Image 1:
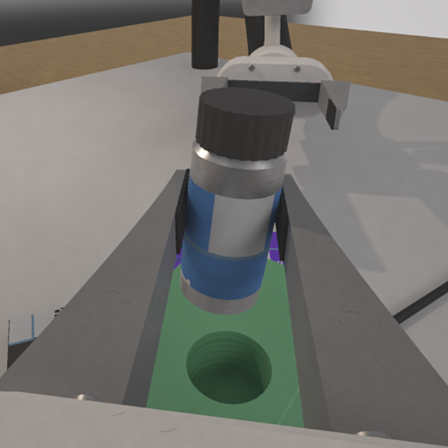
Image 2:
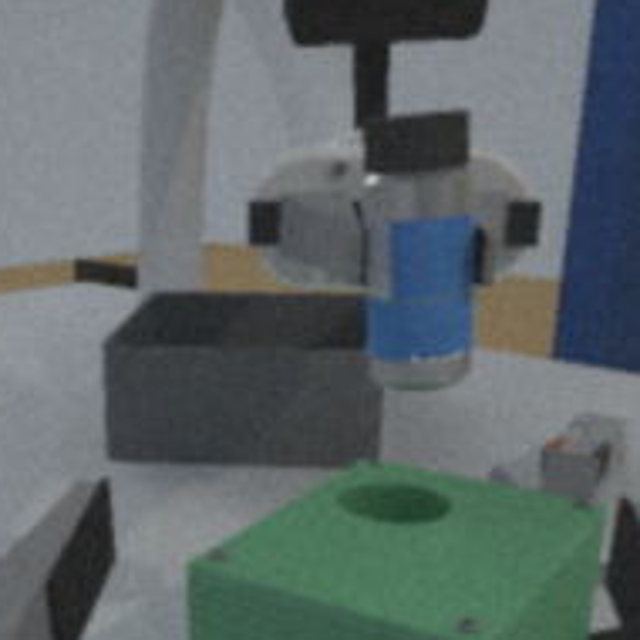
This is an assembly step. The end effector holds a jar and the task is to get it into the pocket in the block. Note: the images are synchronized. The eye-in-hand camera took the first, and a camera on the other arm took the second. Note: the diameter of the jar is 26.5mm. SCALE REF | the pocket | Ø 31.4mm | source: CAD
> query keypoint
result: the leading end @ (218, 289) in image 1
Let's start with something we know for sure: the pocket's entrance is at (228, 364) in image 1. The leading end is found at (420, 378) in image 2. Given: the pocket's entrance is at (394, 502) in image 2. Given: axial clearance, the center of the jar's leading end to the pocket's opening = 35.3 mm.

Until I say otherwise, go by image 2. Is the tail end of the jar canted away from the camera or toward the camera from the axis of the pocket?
toward

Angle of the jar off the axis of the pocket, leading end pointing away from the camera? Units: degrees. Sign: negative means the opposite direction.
2

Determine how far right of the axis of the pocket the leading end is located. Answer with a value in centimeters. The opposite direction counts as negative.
0.44

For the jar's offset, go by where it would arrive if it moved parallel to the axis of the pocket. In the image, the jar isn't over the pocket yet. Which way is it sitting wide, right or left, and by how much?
Right, 4.4 mm

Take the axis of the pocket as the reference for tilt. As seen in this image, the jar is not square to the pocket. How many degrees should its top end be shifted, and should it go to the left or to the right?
5 degrees, to the right

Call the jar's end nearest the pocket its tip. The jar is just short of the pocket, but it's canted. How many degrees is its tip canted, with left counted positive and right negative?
-5°
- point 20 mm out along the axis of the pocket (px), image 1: (230, 325)
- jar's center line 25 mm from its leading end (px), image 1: (227, 227)
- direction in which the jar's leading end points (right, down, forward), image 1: [-0.06, 0.89, 0.45]
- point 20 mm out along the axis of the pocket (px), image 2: (399, 433)
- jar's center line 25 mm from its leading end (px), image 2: (418, 283)
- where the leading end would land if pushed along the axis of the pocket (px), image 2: (410, 503)
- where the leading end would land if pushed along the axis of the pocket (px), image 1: (216, 361)

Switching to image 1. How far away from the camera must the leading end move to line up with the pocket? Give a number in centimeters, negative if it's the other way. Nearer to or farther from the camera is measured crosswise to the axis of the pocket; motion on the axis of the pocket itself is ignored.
-0.06

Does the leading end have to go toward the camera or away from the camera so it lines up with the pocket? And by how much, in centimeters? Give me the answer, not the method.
0.06 cm toward
